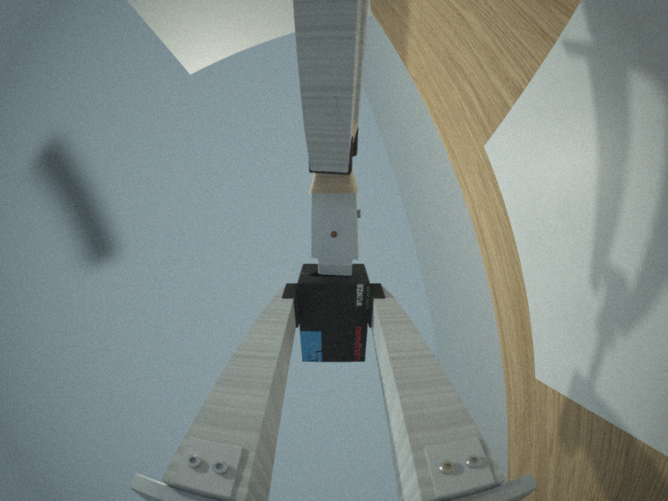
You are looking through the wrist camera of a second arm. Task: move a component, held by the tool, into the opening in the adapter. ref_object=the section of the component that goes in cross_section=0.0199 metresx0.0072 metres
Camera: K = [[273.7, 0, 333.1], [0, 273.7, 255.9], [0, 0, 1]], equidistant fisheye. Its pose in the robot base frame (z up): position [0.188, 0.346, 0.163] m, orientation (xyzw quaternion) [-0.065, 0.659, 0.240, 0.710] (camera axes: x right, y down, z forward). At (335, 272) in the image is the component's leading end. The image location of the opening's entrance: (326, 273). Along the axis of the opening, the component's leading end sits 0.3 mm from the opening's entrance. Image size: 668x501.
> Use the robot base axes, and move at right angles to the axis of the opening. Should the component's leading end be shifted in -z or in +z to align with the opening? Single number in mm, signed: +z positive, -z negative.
5.3
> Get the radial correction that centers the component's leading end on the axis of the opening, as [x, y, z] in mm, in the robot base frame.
[0.0, -1.4, 5.3]
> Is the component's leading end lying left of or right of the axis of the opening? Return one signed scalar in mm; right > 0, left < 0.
5.4
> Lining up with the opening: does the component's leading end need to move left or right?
left
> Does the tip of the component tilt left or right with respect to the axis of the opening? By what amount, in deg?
right, 0.8 deg
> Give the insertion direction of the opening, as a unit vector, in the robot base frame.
[-0.11, 0.96, 0.25]
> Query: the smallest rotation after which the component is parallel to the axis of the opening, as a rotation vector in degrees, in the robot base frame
[1, 0, 1]
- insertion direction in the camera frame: [0.00, 0.95, 0.32]
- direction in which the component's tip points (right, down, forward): [0.01, 0.94, 0.33]
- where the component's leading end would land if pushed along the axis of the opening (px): (335, 273)
